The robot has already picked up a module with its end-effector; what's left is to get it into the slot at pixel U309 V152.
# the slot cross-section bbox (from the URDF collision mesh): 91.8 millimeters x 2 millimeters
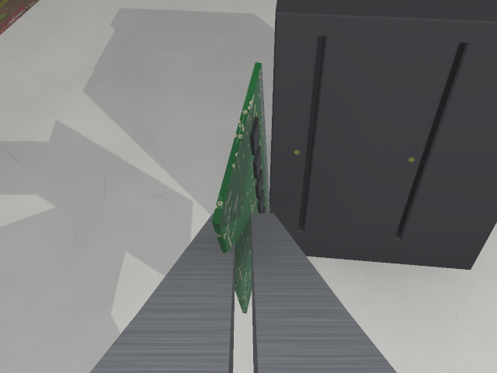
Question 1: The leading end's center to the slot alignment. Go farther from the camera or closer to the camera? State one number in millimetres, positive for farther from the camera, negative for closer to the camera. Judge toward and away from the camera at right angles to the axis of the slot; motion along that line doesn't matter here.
+12.2
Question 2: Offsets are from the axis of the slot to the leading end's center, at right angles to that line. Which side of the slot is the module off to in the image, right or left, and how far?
Left, 15.0 mm
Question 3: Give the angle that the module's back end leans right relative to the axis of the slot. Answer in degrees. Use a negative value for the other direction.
-7
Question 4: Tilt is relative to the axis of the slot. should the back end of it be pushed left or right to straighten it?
right
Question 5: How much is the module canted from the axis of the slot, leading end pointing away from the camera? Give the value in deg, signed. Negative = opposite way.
-18
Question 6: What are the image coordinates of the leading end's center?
x=264, y=154
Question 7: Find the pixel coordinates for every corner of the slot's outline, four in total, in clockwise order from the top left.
x=317, y=43, x=324, y=44, x=303, y=228, x=298, y=228
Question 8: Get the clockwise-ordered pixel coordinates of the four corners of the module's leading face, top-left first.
x=255, y=67, x=262, y=68, x=269, y=207, x=265, y=206
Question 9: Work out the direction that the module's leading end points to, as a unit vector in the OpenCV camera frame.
[0.23, -0.88, 0.42]
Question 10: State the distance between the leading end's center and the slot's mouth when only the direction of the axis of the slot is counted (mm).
15.5 mm
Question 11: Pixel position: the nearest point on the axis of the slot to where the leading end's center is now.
x=308, y=183
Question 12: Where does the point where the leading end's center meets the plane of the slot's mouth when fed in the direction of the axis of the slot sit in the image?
x=268, y=123
